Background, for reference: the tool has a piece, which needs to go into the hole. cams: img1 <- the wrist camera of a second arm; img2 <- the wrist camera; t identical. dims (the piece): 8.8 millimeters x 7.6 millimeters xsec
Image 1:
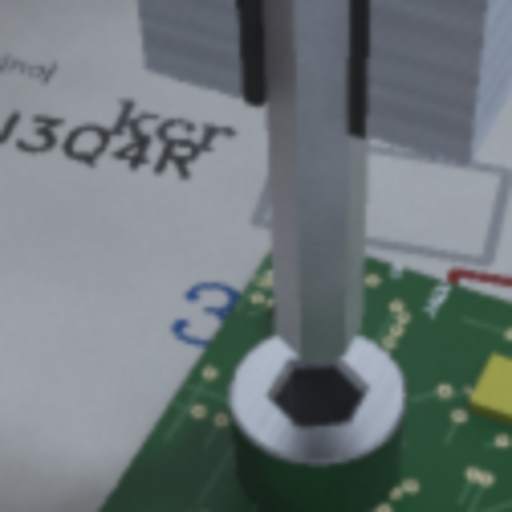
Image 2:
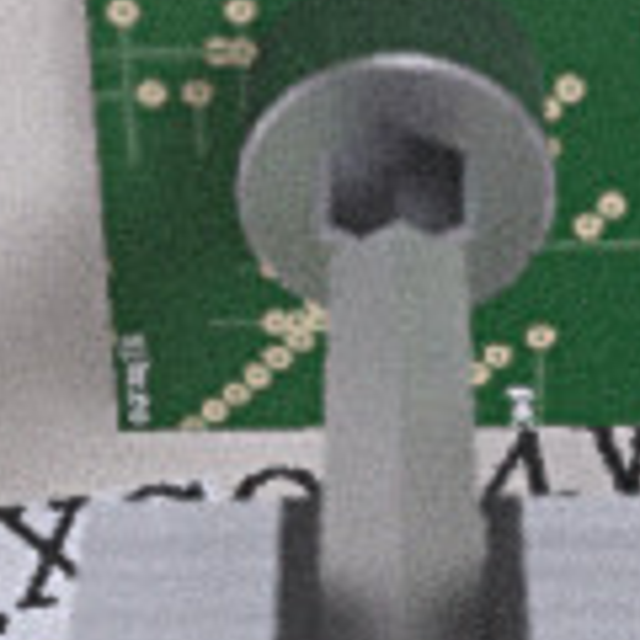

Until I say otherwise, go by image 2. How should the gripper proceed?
It's lined up and straight, so guide it straight in.
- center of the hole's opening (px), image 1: (318, 391)
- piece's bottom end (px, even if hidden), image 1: (318, 332)
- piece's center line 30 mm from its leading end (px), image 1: (318, 78)
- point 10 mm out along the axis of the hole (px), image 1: (318, 324)
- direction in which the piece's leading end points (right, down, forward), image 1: [-0.04, 0.58, 0.82]
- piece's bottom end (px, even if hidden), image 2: (398, 281)
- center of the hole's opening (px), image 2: (396, 197)
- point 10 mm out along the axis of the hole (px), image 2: (397, 293)
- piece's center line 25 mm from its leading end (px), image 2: (401, 567)
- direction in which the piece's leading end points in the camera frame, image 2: [0.00, -0.47, 0.88]
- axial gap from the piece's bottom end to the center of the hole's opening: 8.8 mm
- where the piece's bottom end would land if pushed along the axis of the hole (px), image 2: (397, 198)
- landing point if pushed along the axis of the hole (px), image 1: (318, 391)
